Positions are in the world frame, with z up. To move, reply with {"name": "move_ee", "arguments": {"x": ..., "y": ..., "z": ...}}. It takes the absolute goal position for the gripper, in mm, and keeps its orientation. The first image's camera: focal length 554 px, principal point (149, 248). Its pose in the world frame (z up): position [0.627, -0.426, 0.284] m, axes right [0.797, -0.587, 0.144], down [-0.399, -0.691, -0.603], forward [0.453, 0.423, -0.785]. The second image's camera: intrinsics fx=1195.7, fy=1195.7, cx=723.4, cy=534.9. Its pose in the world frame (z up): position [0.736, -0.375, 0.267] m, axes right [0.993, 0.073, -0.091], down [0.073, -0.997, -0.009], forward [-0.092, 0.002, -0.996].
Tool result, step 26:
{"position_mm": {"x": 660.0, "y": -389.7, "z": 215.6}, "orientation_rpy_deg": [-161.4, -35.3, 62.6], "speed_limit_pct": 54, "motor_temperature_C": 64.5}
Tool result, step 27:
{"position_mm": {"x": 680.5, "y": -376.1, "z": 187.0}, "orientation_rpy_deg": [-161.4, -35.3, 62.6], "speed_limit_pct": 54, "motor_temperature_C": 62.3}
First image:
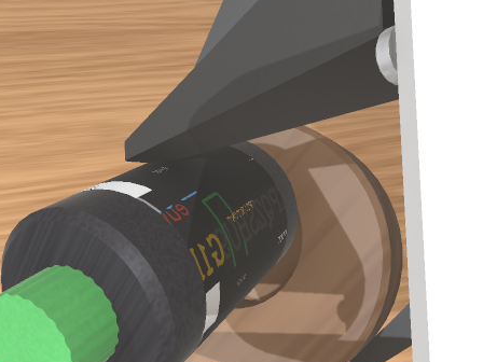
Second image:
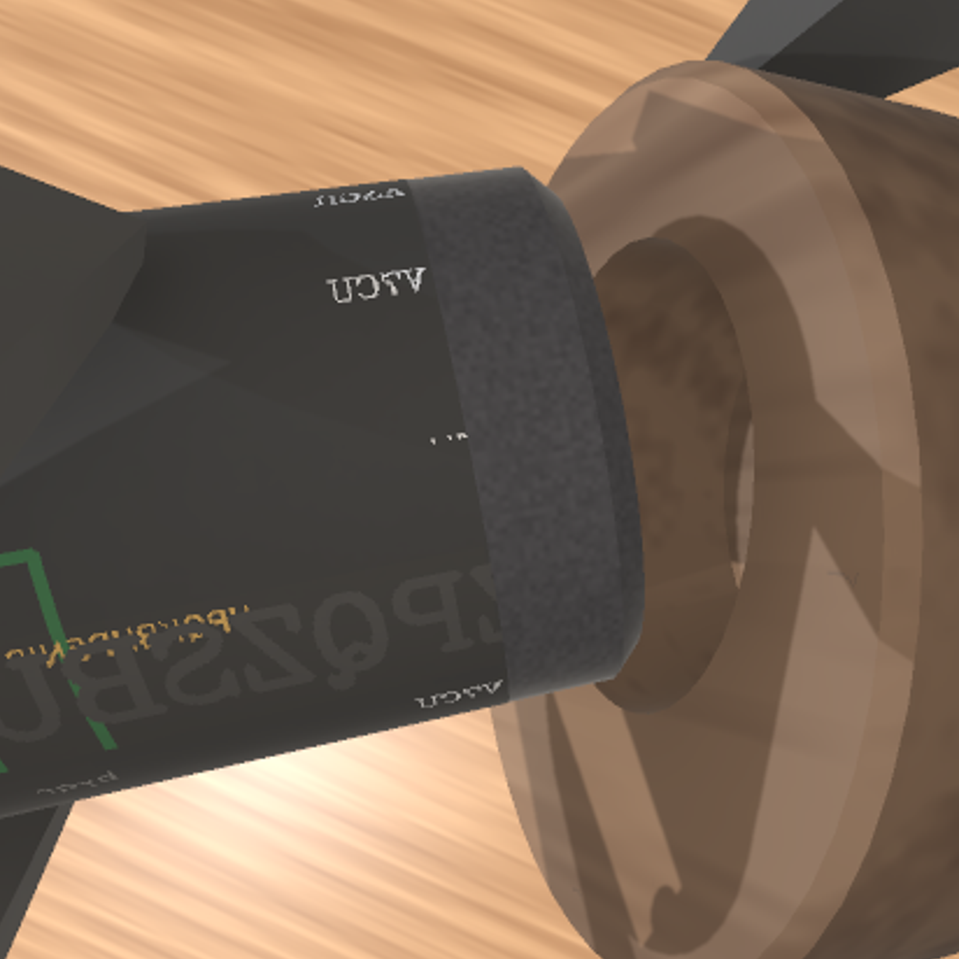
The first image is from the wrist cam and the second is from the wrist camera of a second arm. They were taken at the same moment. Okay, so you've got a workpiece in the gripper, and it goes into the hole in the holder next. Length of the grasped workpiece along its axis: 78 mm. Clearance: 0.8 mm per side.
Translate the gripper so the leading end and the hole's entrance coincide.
{"name": "move_ee", "arguments": {"x": 682.4, "y": -379.4, "z": 176.2}}
